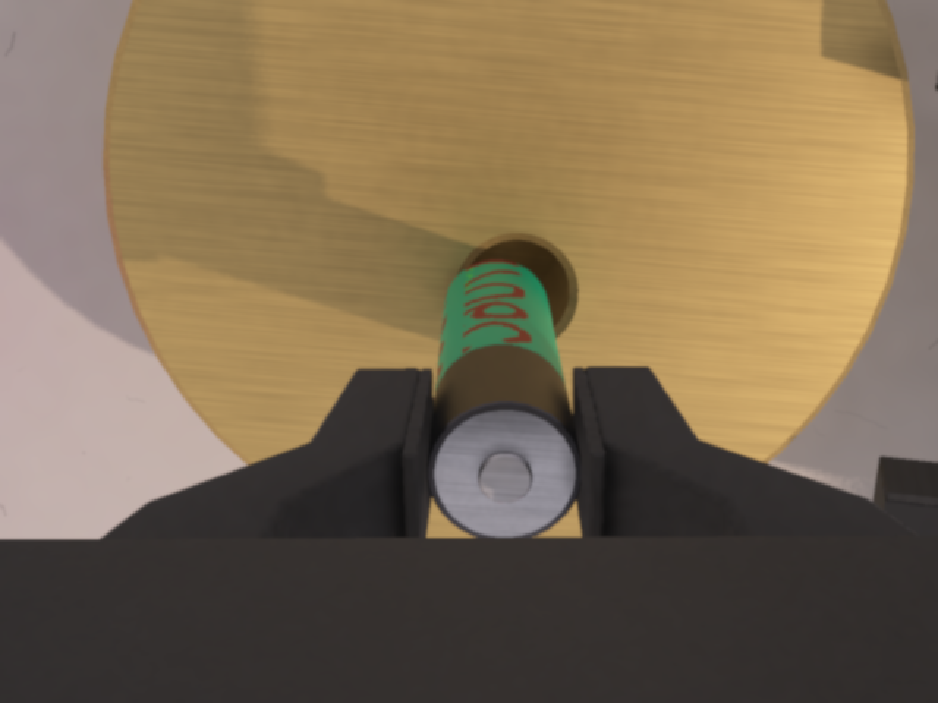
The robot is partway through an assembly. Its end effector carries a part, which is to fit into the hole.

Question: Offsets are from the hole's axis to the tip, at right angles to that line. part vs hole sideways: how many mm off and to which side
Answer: 3.6 mm, left

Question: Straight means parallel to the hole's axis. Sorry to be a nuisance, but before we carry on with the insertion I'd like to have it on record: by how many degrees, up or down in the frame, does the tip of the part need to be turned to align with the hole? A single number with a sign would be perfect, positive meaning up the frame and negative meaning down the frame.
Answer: -2°

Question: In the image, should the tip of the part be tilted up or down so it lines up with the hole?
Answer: down

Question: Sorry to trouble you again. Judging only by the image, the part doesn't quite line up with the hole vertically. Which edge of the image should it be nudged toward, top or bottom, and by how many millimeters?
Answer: Top, 2.4 mm

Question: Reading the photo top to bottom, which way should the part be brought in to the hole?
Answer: Toward the top
